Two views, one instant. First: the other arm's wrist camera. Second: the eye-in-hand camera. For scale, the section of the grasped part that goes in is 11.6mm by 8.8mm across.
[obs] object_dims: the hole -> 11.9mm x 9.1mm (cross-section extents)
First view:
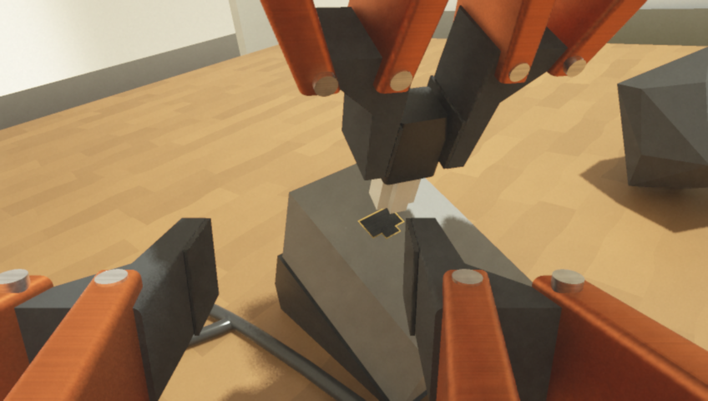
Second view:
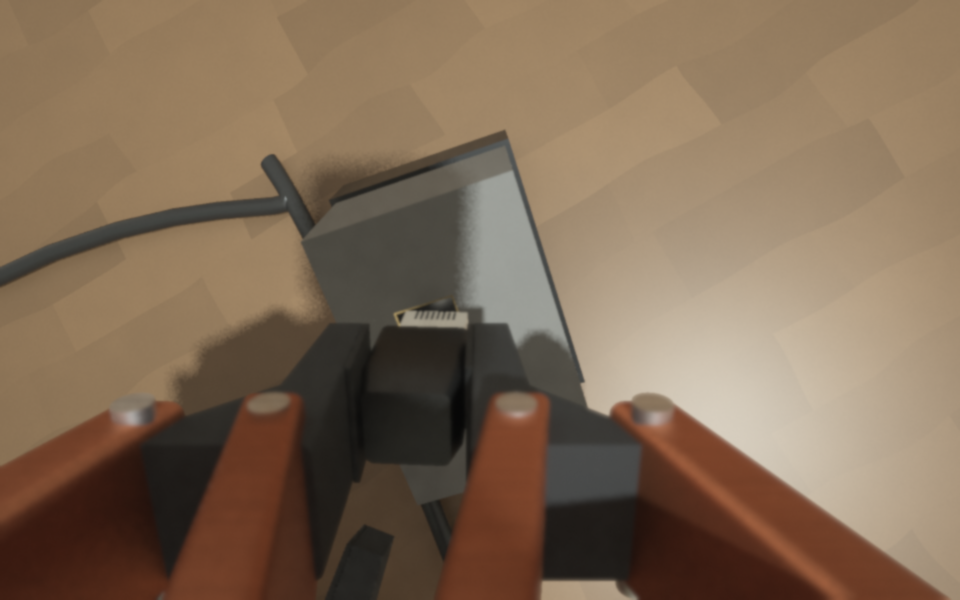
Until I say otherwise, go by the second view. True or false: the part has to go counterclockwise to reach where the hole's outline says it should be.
True.
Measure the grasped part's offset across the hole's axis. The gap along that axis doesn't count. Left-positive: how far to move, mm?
2 mm
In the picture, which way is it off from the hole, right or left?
right
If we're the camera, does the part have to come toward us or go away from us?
away from us
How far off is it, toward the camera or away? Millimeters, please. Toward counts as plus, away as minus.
+2 mm
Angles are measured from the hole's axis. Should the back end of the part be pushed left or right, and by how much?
Right, 4°
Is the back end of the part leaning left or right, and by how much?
Left, 4°
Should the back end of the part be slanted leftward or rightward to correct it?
It should be slanted rightward.
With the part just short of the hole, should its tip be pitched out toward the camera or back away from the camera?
Back away from the camera
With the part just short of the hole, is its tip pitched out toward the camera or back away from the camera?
Out toward the camera
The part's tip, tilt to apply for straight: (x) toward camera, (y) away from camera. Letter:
y
